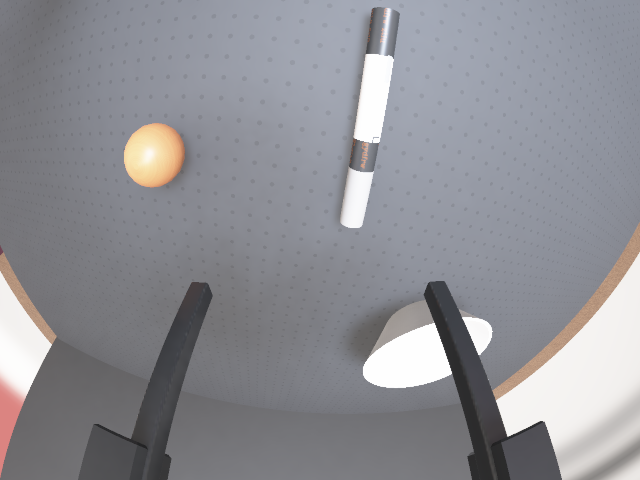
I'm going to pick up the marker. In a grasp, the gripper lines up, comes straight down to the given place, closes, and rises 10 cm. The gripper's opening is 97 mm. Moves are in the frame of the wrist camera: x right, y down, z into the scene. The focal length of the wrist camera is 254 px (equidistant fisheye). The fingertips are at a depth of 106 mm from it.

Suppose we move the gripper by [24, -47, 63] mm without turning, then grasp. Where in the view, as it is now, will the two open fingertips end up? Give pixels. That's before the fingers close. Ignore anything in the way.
[282, 204] and [421, 205]

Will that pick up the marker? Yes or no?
Yes

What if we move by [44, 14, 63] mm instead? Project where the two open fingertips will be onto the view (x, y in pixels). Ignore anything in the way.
[312, 293] and [444, 288]

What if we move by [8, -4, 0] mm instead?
[227, 283] and [442, 280]

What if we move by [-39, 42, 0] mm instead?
[156, 360] and [339, 377]

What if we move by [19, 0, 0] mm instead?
[250, 292] and [460, 286]

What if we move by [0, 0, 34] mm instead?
[234, 279] and [402, 278]

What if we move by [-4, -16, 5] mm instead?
[206, 255] and [415, 254]

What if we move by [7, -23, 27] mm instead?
[242, 238] and [419, 238]

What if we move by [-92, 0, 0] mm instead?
[85, 277] and [221, 289]
